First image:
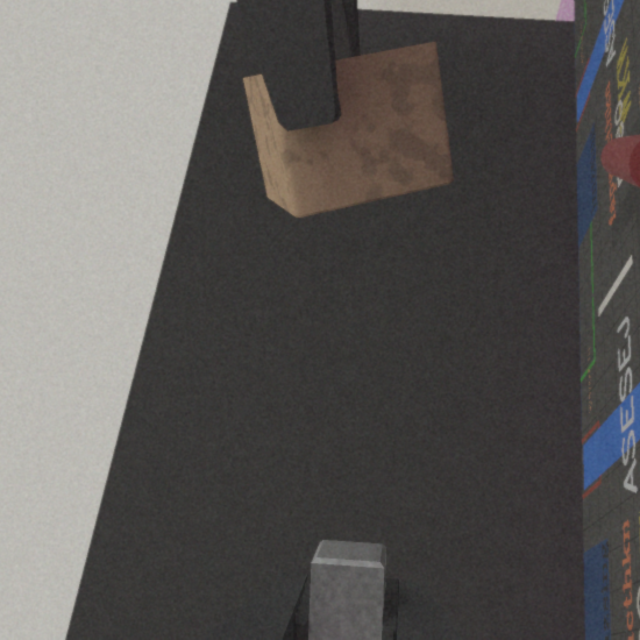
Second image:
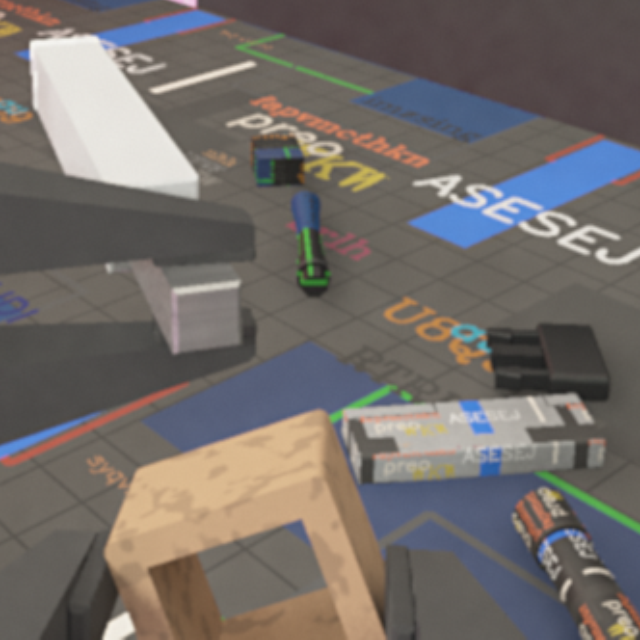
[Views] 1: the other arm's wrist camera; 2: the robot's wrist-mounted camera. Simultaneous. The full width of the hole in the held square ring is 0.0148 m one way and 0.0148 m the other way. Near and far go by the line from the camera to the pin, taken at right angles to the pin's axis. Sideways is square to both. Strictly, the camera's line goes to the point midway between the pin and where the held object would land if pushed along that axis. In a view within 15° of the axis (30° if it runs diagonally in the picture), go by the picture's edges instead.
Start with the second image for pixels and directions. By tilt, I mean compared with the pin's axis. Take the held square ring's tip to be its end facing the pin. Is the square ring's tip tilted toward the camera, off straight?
No.
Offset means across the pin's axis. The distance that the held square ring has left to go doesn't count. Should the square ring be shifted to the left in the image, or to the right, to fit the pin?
It should be shifted to the right.
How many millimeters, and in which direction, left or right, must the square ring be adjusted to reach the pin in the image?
6.0 mm, right
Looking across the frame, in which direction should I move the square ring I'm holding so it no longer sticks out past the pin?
To the right.
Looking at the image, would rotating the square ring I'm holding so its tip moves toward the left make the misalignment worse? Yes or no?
No
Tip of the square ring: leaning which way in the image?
Right
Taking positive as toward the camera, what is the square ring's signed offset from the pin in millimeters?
+3.6 mm
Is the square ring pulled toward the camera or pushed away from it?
pulled
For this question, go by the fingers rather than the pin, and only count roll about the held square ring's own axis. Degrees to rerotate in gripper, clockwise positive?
+21°
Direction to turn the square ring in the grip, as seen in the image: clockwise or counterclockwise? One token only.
clockwise
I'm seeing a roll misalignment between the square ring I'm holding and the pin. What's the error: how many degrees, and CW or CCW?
19° CCW
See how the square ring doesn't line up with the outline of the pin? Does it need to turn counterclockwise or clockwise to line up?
clockwise
